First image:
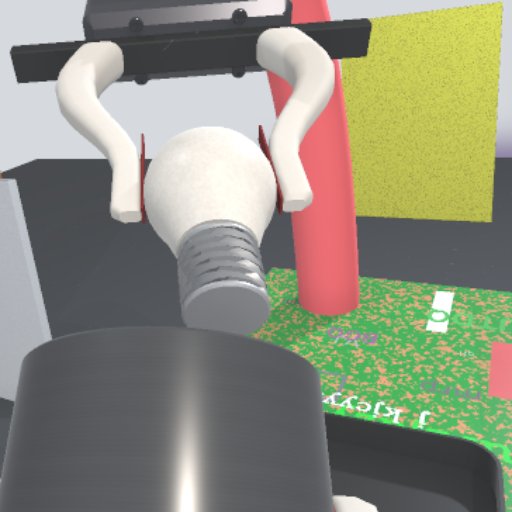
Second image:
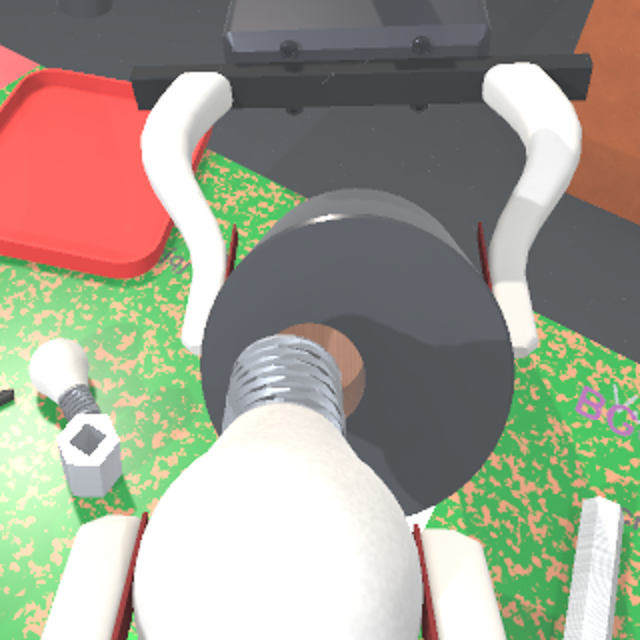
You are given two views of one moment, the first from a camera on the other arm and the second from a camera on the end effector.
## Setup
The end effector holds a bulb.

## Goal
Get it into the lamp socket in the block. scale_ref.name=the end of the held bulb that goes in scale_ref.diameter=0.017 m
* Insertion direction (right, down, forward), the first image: [-0.05, 0.85, -0.53]
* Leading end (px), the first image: (226, 314)
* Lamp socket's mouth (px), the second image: (311, 376)
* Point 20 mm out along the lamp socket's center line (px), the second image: (301, 421)
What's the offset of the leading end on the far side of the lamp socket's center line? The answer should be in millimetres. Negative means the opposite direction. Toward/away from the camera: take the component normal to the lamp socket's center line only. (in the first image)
-2.8
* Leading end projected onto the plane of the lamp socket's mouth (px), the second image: (292, 357)
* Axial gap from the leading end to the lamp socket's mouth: 11.5 mm
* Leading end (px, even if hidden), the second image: (285, 380)
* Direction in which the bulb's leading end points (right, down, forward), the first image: [0.02, 0.65, -0.76]
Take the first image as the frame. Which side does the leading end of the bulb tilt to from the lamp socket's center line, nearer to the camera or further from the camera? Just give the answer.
Nearer
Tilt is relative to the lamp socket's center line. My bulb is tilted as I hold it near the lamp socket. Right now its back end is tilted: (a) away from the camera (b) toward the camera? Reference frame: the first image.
a
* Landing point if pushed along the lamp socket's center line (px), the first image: (227, 377)
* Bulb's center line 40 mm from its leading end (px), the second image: (276, 613)
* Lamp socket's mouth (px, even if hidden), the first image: (209, 381)
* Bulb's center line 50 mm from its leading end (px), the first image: (204, 158)
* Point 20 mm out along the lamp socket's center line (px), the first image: (209, 279)
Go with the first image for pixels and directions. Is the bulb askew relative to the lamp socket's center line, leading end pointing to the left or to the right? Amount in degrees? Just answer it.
Right, 5°
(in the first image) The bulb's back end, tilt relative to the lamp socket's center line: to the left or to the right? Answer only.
Left
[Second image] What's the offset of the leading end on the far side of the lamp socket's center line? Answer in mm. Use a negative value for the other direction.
-2.2
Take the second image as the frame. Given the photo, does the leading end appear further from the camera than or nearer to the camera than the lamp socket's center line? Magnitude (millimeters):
Nearer, 2.2 mm
